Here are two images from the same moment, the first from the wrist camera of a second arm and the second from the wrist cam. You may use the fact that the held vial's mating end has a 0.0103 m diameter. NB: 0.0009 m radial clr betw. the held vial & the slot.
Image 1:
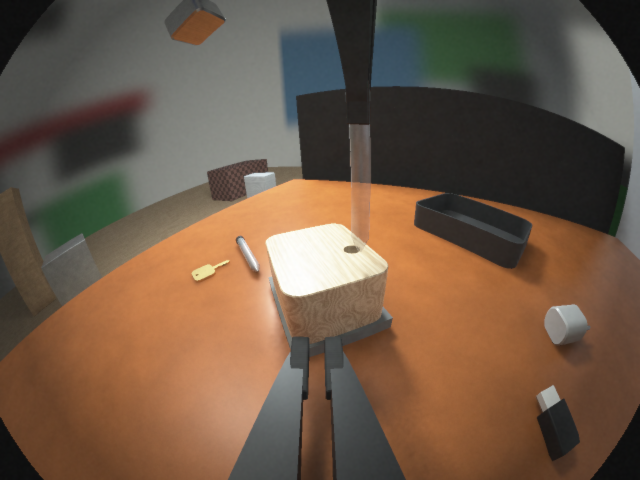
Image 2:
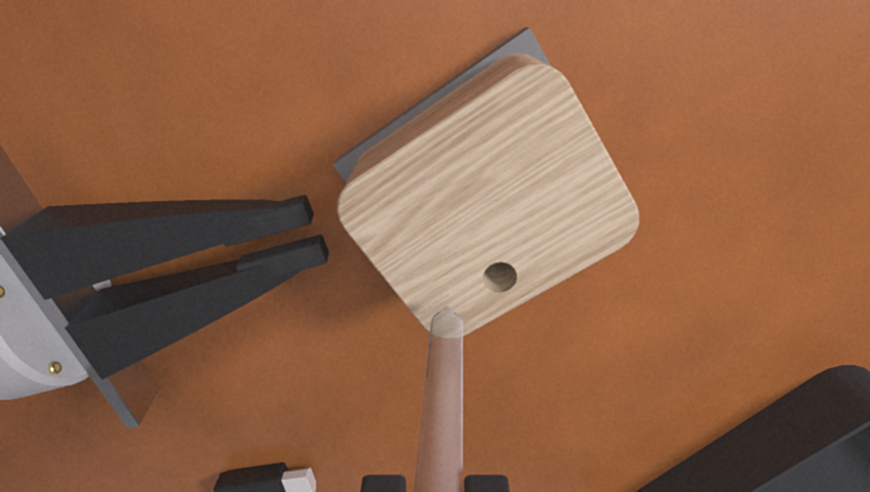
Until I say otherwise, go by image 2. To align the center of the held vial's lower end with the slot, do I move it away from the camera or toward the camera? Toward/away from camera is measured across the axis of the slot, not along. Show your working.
Image 2: tip at (447, 309), slot at (500, 277)
Image 1: tip at (359, 251), slot at (351, 249)
Let g be the gap along the axis, d the offset away from image 2's camera, and s the offset to the right in image 2
s ≈ -19.3 mm
In image 2 it looks 6.5 mm out along the axis: 0.47 g + 0.88 d + 0.1 s = 6.5
In image 1 it looks -0.9 mm out along the axis: 0.87 g + 0.02 d + 0.49 s = -0.9
Solving: g = 9.7 mm, d = 4.4 mm
=> toward
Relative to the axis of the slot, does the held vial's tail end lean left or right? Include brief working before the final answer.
Tip at (447, 309)
50 mm back along its center line: (442, 411)
If it were straight, that would be at (451, 411)
The difference has a component of 9.4 px left
At about 3.96 px/mm, that's 9.4 / 3.96 = 2.4 mm
Its tail end leans asin(2.4 / 50) = 3° that way, so its tip points right
=> left
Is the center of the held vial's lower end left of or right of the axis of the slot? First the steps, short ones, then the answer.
Tip at (447, 309), slot at (500, 277)
Gap along the axis ≈ 9.7 mm
Pushed straight in, it lands at (446, 295)
Its miss has a component of 55.1 px left
Scale that way ≈ 2.85 px/mm
Offset = 55.1 / 2.85 = 19.3 mm
=> left
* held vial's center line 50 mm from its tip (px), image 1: (360, 169)
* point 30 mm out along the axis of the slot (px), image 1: (351, 209)
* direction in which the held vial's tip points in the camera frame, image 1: [0.07, 0.85, 0.52]
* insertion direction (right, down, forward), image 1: [0.06, 0.88, 0.48]
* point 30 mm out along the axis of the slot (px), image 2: (511, 323)
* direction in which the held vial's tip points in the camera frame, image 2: [0.05, -0.41, 0.91]
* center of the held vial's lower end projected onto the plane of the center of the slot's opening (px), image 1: (359, 264)
